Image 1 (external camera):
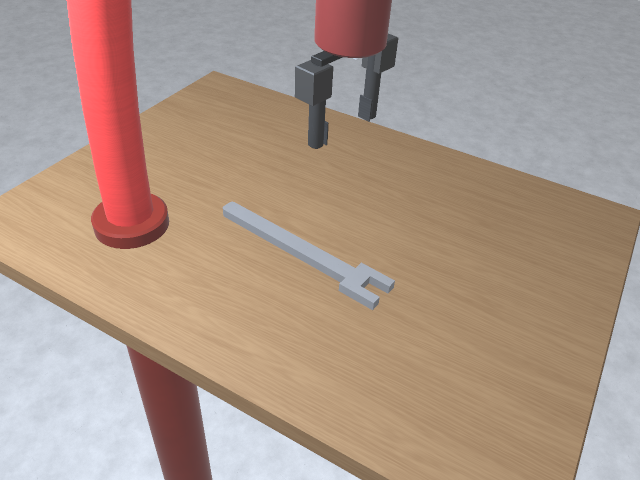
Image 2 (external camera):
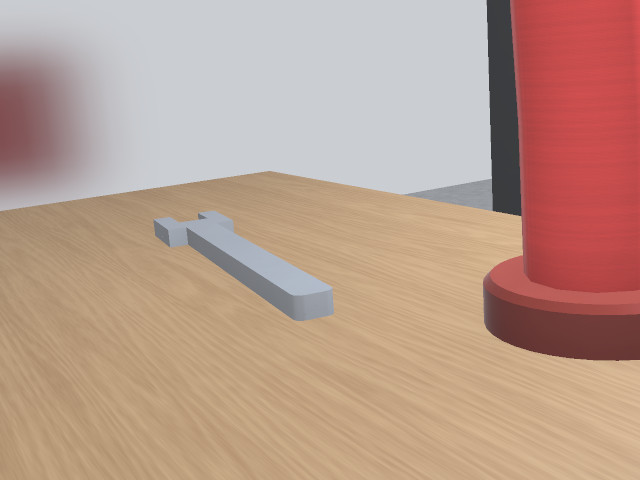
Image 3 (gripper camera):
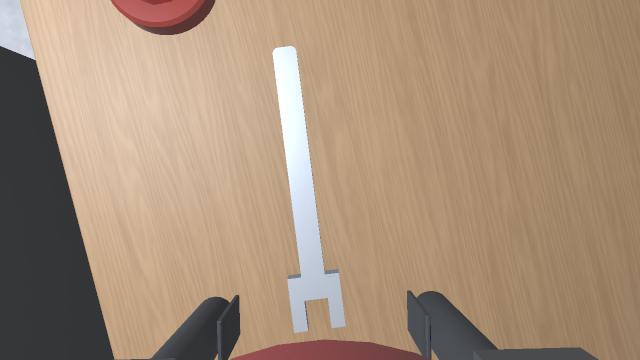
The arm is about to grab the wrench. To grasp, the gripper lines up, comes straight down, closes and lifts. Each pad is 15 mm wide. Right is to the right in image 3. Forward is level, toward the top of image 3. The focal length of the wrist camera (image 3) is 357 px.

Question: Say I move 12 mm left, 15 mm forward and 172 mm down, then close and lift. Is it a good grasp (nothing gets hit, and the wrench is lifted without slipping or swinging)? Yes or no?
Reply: Yes

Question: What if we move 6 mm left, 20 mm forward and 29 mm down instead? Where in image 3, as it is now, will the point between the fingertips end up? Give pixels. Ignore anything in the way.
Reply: [310, 243]

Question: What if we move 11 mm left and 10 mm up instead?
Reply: [291, 323]

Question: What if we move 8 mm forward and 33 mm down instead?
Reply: [322, 267]

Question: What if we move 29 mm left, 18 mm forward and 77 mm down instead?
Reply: [272, 231]
